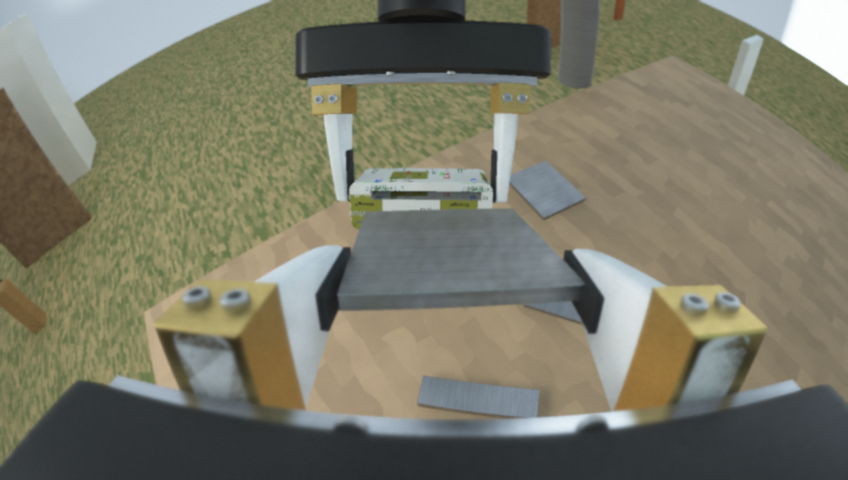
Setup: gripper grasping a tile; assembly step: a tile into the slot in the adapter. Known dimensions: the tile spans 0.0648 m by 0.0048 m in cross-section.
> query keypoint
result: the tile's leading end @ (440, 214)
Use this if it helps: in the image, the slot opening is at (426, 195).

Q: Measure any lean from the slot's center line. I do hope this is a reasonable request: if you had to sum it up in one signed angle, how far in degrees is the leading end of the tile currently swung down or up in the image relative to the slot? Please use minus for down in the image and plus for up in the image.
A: -2°

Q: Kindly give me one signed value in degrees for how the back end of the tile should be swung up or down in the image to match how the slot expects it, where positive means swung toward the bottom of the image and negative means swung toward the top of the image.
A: +2°

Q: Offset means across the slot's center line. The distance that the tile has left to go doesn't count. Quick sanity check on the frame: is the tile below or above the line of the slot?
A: Above

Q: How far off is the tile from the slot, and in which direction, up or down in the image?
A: 7 mm up

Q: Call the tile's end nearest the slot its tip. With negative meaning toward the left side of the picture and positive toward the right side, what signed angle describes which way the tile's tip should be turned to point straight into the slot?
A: +5°
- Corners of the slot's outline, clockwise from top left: (370, 191), (482, 191), (481, 200), (370, 199)
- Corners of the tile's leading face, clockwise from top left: (365, 211), (512, 208), (511, 218), (366, 222)
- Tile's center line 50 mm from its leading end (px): (453, 256)
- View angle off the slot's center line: 15°
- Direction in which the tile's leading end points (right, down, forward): [-0.06, -0.34, 0.94]
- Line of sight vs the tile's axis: 16°
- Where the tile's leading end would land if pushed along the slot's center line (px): (441, 183)
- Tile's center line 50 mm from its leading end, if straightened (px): (438, 262)
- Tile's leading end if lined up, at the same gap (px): (420, 229)
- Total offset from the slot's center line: 11 mm
